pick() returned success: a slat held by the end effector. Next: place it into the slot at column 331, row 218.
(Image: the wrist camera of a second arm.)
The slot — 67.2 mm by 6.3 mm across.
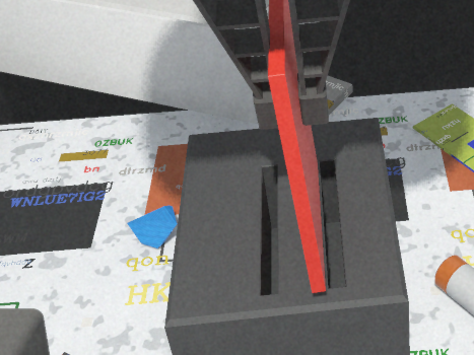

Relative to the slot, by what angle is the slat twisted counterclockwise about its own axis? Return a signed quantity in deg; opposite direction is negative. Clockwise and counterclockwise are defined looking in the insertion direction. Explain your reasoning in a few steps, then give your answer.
Across its lower end, its midline runs from (308, 223) to (321, 222)
Matched to the slot, that would run from (308, 223) to (321, 222)
So it's rolled about 0°
=> 0

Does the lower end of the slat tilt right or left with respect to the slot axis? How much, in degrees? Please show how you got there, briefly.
Lower end at (315, 222)
50 mm back along its center line: (296, 120)
If it were straight, that would be at (303, 120)
The difference has a component of 7.8 px left
At about 2.93 px/mm, that's 7.8 / 2.93 = 2.7 mm
Its upper end leans asin(2.7 / 50) = 3° that way, so its lower end points right
=> right, 3°

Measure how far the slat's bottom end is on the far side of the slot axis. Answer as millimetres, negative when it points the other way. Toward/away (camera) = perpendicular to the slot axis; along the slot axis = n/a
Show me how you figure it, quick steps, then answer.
Lower end at (315, 222), slot at (331, 218)
Gap along the axis ≈ 6.5 mm
Pushed straight in, it lands at (316, 234)
Its miss has a component of 14.6 px toward the camera
Scale that way ≈ 1.92 px/mm
Offset = 14.6 / 1.92 = 7.6 mm
=> -7.6
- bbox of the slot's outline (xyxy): [319, 159, 345, 287]
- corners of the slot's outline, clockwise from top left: (319, 161), (334, 159), (345, 286), (328, 287)
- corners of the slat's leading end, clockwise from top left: (305, 165), (317, 163), (325, 291), (312, 293)
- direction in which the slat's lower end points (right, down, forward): [0.09, 0.82, 0.57]
